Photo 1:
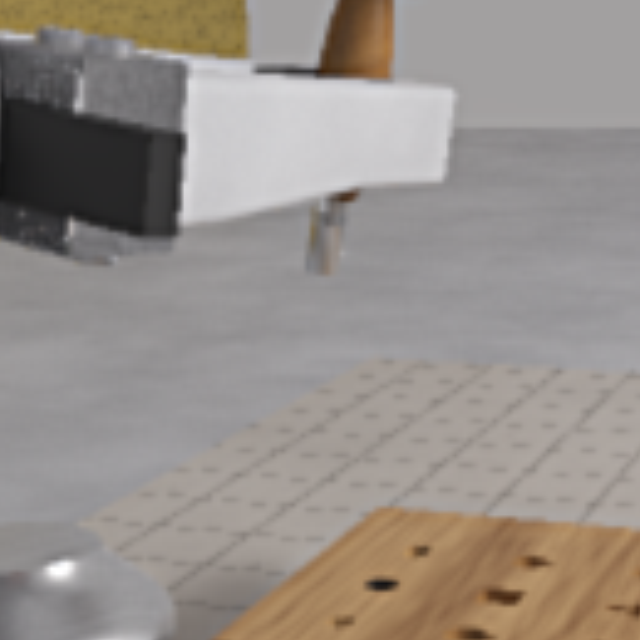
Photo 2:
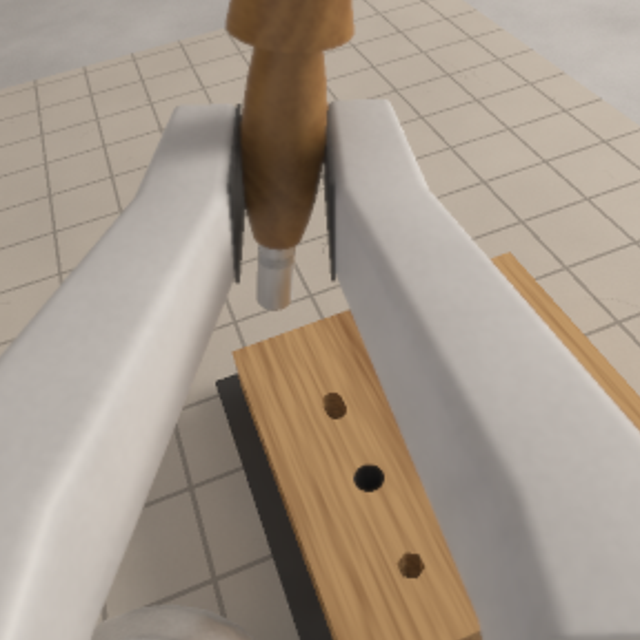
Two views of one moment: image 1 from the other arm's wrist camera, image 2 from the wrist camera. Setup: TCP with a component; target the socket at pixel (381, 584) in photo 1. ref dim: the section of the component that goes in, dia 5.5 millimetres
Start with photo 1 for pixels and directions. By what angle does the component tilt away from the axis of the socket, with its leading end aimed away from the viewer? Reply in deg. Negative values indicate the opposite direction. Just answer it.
5
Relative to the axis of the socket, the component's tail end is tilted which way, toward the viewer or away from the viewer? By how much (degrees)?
toward, 5 degrees
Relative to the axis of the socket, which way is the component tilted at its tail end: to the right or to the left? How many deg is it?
right, 11 degrees
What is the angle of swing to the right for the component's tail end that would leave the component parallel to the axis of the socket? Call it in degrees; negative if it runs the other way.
-11
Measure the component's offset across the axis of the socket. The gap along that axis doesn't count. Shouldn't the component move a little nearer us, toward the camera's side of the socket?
Yes
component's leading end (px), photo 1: (320,271)
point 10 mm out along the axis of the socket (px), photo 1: (380,527)
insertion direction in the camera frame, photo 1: [0.02, 0.96, 0.28]
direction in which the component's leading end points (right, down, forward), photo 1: [-0.18, 0.92, 0.35]
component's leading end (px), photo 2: (273,299)
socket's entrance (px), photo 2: (368,477)
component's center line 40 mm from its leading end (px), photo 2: (287,65)
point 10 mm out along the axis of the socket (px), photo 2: (363,446)
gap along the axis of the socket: 51.6 mm
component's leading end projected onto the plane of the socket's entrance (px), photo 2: (316,489)
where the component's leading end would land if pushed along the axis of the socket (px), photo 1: (329,575)
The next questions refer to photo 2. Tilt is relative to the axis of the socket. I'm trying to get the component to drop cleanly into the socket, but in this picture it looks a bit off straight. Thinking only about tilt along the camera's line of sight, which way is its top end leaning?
Away from the camera
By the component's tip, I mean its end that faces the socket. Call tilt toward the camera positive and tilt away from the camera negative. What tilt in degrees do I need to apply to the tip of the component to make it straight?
-2°
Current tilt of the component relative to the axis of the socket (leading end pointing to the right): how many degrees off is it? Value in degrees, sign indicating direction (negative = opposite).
-12
